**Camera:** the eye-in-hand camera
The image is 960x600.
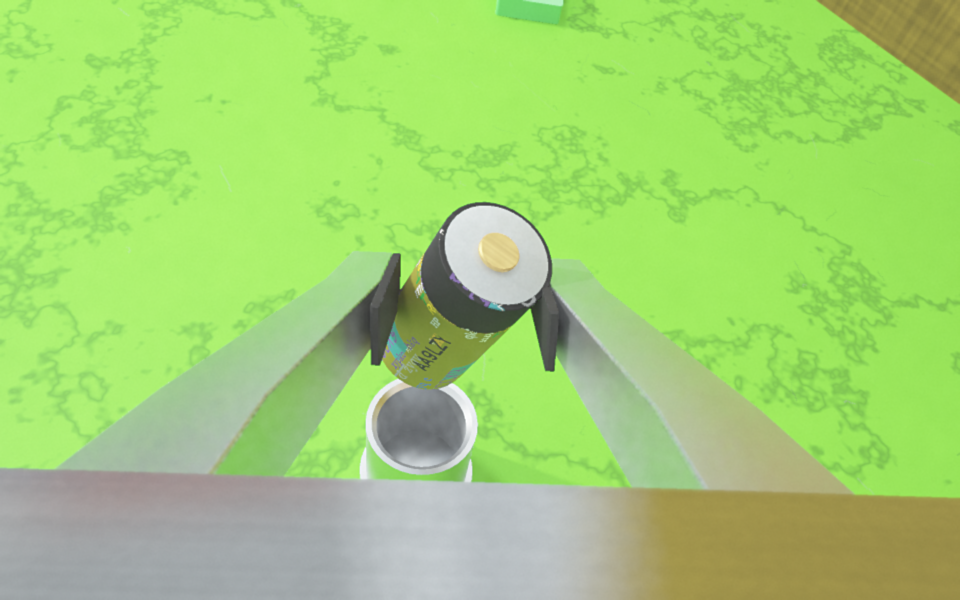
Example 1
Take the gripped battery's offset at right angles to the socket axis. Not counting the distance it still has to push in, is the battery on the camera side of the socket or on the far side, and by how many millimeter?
On the far side, 2.4 mm.
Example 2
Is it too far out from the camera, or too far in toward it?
Too far out from the camera, 2.4 mm.
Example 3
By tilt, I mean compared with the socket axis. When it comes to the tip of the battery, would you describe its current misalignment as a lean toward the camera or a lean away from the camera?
Away
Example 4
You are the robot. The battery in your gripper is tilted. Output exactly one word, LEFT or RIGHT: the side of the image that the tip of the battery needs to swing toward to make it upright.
RIGHT
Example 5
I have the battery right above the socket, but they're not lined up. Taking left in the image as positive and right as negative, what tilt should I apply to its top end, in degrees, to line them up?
16°
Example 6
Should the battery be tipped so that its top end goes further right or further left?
left
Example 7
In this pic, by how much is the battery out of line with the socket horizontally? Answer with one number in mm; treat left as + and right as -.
+1.9 mm
